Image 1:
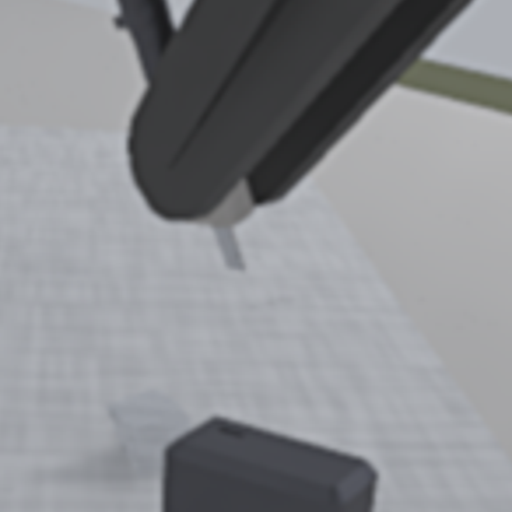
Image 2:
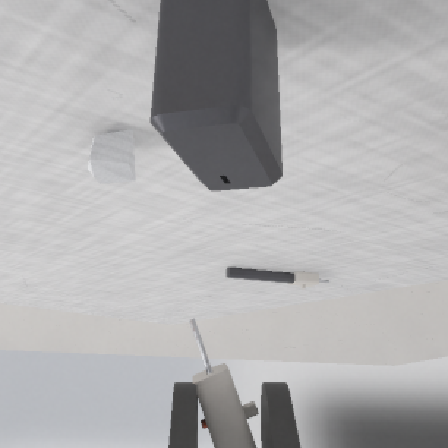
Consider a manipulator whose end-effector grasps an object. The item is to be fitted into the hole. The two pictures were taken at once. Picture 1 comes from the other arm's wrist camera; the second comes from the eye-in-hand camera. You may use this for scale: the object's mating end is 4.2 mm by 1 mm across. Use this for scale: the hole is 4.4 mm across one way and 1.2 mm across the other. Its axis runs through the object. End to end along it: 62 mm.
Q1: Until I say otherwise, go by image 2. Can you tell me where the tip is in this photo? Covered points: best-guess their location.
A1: (191, 319)
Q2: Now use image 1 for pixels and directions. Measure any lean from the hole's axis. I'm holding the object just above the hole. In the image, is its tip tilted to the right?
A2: Yes
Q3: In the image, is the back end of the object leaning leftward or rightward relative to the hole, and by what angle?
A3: Leftward, 22°
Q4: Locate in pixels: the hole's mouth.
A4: (231, 432)
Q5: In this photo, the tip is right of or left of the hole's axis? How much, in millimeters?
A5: 1 mm left
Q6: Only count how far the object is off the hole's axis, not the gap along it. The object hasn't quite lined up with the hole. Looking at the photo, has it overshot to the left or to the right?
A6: It has overshot to the left.
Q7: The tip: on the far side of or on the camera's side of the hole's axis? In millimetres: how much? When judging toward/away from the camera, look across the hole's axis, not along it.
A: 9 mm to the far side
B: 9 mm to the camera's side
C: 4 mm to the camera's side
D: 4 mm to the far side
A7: A
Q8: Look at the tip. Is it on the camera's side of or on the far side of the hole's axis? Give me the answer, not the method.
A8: far side
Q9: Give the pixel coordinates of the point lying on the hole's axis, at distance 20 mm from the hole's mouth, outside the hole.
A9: (240, 307)
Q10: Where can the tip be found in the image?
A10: (236, 268)
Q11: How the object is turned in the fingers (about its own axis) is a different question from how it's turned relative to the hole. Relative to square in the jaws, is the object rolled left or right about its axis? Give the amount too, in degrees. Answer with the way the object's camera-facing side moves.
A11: 2° left
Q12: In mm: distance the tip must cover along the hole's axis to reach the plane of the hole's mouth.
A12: 23 mm
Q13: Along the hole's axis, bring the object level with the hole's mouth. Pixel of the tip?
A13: (226, 410)
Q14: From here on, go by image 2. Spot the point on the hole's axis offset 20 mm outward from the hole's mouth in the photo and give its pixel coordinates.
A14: (224, 293)
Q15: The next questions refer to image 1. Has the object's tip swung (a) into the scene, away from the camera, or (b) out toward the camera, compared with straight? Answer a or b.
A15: a
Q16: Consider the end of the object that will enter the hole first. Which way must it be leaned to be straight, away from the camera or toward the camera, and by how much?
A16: Toward the camera, 10°
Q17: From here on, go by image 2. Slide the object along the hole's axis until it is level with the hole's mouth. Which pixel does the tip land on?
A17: (196, 191)
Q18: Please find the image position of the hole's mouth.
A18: (225, 179)
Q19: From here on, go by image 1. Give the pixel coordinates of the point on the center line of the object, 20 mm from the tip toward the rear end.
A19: (193, 145)
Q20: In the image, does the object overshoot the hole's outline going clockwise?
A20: Yes.
